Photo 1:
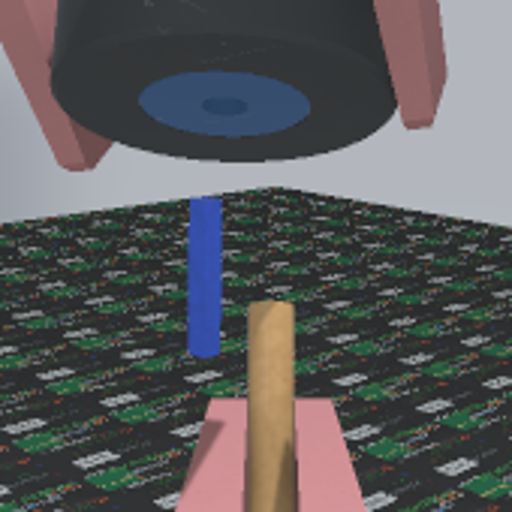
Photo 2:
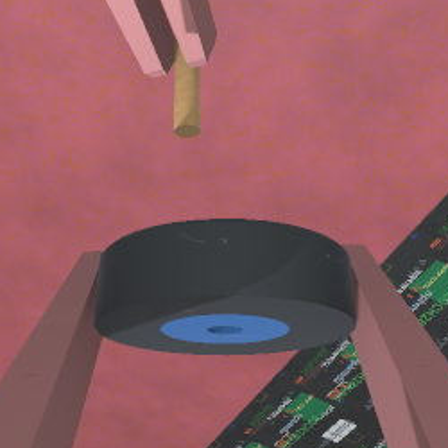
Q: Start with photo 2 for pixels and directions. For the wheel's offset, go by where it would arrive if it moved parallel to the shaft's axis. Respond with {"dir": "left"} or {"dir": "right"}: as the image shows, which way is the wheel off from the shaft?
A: {"dir": "right"}
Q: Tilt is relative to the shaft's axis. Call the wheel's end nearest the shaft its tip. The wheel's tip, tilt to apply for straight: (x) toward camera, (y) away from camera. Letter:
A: y
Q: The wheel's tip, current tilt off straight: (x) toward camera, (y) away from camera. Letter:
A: x
